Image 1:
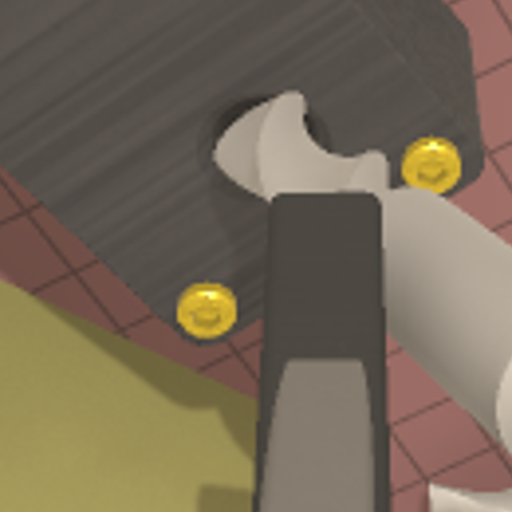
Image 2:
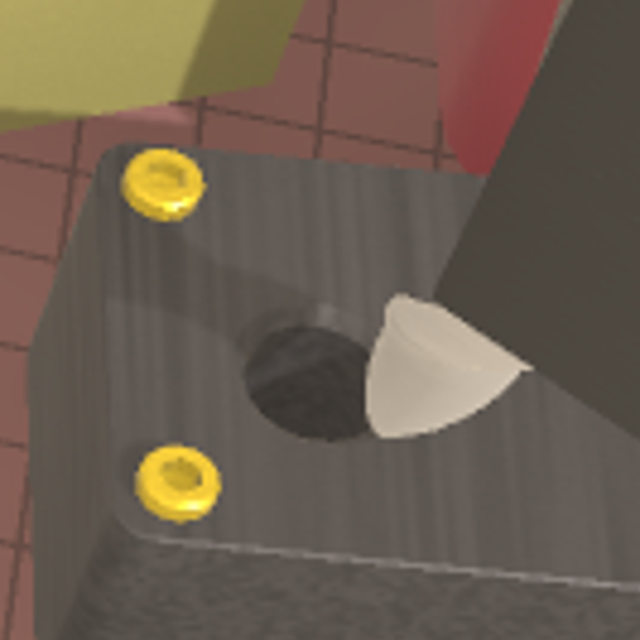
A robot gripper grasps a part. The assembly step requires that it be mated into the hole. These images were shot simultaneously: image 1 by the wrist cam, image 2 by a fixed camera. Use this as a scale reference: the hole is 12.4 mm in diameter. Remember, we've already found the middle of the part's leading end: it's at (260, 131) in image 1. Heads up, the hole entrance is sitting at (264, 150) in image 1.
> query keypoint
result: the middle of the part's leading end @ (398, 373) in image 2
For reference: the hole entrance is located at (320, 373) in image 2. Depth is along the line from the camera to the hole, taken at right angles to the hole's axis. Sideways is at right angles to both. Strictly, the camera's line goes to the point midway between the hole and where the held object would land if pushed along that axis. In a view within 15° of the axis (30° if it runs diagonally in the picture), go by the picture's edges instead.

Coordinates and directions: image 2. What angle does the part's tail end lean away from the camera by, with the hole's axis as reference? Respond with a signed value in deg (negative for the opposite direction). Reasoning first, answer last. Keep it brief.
Leading end at (398, 373)
10 mm back along its center line: (442, 350)
If it were straight, that would be at (432, 302)
The difference has a component of 32.9 px nearer to the camera
At about 9.29 px/mm, that's 32.9 / 9.29 = 3.5 mm
Its tail end leans asin(3.5 / 10) = 20° that way, so its leading end points further from the camera
Answer: -20

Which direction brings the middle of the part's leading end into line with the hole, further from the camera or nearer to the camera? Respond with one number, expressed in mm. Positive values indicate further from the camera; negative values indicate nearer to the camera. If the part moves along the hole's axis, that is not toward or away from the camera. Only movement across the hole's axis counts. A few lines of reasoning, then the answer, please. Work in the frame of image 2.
Image 2: leading end at (398, 373), hole at (320, 373)
Image 1: leading end at (260, 131), hole at (264, 150)
Let g be the gap along the axis, d the offset away from image 2's camera, and s the offset to the right in image 2
s ≈ 5.8 mm
In image 2 it looks 2.5 mm out along the axis: 0.64 g + 0.77 d - 0.01 s = 2.5
In image 1 it looks -0.6 mm across the axis (right is positive): -0.95 d - 0.32 s = -0.6
Solving: g = 5.6 mm, d = -1.3 mm
Answer: +1.3

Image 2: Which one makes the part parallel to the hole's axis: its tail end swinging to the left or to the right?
Left
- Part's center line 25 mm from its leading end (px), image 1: (324, 185)
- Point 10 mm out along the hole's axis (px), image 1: (261, 200)
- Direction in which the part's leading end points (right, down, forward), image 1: [-0.41, -0.14, 0.90]
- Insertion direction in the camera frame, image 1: [-0.13, -0.46, 0.88]
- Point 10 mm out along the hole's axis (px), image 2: (351, 303)
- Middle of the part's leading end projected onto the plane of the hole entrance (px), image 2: (379, 412)
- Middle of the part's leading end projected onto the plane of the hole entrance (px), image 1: (262, 104)

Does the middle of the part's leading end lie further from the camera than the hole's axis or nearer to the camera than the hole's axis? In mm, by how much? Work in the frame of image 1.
6.0 mm nearer

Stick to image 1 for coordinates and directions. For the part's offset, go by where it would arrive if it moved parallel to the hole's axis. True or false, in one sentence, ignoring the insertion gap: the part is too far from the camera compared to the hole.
False, it is not too far from the camera.
